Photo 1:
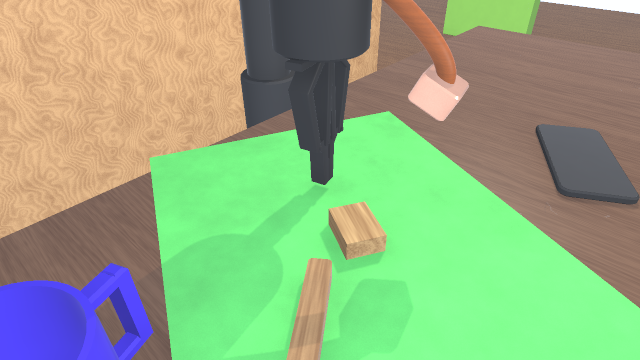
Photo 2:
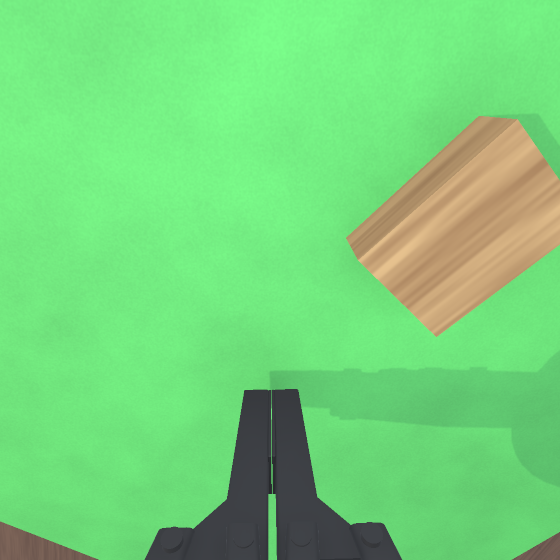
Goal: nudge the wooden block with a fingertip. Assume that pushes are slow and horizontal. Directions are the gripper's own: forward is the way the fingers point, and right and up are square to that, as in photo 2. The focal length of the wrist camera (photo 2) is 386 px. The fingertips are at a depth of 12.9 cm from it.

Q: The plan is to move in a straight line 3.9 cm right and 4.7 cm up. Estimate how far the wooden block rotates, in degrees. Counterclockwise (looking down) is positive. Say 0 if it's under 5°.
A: 0

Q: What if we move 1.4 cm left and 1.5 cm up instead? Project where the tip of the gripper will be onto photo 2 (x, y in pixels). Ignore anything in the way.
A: [228, 372]
